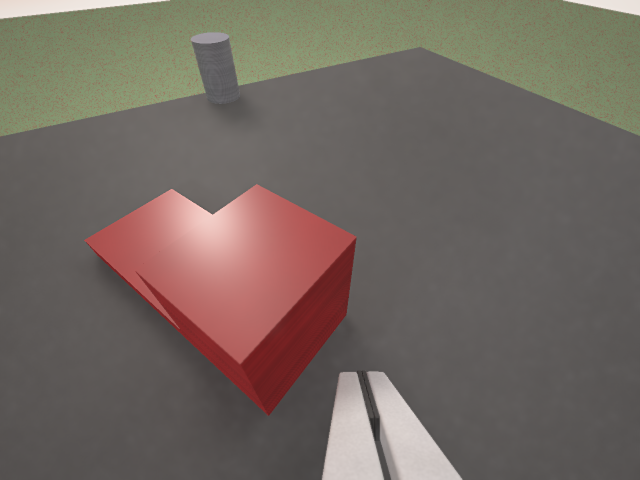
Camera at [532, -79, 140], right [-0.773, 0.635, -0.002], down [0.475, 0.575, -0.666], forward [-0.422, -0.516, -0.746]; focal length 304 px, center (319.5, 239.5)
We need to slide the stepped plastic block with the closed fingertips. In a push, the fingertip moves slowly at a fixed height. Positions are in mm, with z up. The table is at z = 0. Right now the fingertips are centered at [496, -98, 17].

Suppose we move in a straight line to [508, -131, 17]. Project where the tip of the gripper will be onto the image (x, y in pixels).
[285, 336]

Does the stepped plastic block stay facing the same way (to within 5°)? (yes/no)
yes

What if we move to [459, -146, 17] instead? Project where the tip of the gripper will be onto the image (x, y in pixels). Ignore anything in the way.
[346, 256]
